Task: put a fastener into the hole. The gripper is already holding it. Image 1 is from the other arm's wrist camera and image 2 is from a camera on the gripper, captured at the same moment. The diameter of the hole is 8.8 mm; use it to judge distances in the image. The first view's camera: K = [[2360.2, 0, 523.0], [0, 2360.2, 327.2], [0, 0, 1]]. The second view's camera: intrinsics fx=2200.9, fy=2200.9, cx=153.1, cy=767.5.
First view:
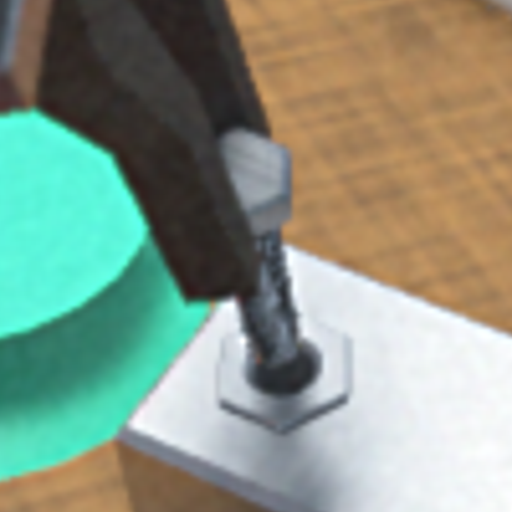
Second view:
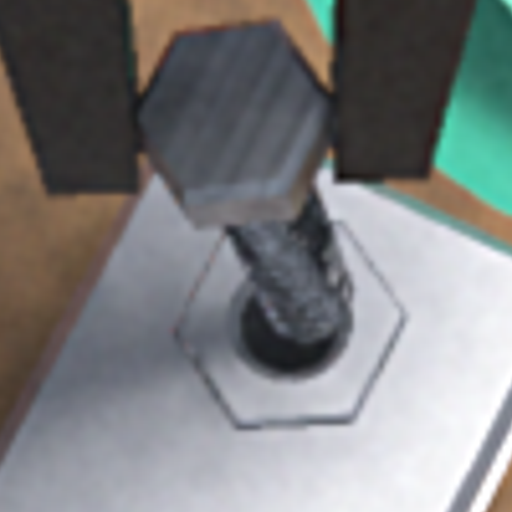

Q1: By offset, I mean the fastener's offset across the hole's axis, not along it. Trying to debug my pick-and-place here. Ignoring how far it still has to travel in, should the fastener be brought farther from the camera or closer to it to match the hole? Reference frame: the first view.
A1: Closer
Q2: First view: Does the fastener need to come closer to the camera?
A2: Yes.
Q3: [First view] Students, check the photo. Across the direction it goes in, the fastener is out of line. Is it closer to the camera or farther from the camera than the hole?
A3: Farther
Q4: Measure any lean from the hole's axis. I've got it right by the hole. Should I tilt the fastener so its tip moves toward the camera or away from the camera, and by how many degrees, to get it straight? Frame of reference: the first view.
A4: Tip toward the camera, 9°
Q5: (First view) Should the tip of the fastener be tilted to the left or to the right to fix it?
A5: The tip should be tilted to the left.
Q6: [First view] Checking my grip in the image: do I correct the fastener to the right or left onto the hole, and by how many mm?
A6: Right, 0.7 mm
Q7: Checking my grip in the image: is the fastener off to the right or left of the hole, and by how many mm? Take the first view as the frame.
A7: Left, 0.7 mm
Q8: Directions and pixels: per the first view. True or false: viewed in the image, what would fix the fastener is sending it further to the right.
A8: True
